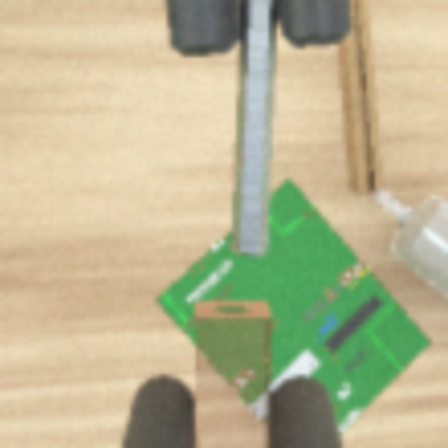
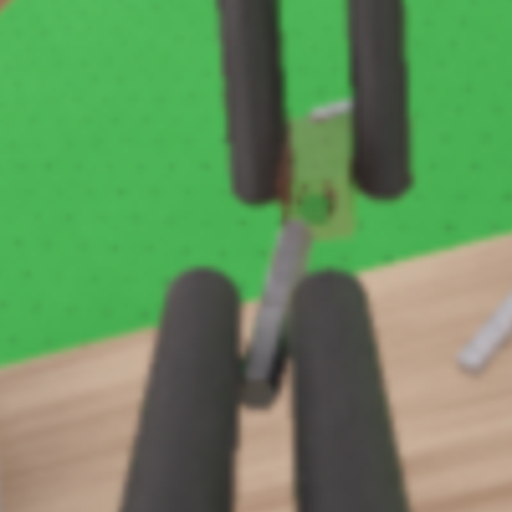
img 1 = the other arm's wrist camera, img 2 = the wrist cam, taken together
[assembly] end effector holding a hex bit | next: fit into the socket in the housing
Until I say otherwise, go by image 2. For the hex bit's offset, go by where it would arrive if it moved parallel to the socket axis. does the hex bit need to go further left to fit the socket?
no
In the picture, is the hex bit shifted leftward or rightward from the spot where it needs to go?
It's shifted leftward.
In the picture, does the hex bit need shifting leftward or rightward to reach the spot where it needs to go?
It needs shifting rightward.
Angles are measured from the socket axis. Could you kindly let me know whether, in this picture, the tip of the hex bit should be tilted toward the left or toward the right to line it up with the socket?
The tip should be tilted toward the left.
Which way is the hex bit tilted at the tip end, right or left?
Right
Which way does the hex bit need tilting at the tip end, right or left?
Left
